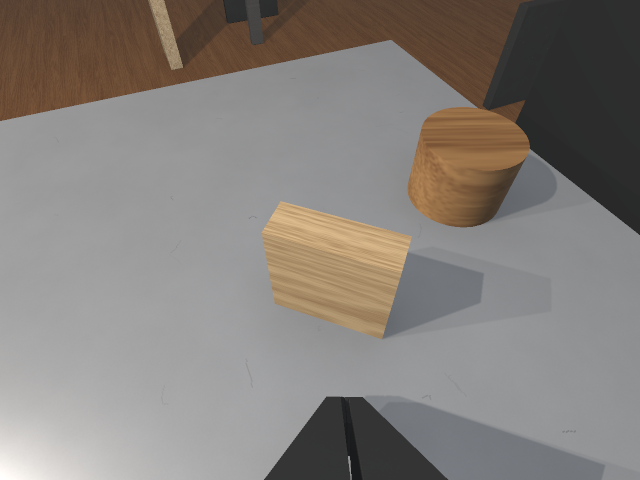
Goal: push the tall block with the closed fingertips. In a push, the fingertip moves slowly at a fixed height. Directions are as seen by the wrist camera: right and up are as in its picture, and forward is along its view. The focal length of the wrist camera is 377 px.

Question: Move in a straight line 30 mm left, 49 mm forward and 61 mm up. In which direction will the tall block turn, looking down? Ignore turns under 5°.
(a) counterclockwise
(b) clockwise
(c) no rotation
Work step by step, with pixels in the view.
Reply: The push goes from (344, 411) to (286, 267).
In the view, it goes mostly up.
The center of mass is at (334, 274). Projected to the push's height, it's at (333, 290).
The push's line passes left of the center of mass.
Pushing up, left of the center of mass, turns it clockwise.
Answer: b

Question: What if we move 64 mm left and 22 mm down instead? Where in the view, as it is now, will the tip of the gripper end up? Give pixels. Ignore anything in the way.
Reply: (200, 460)
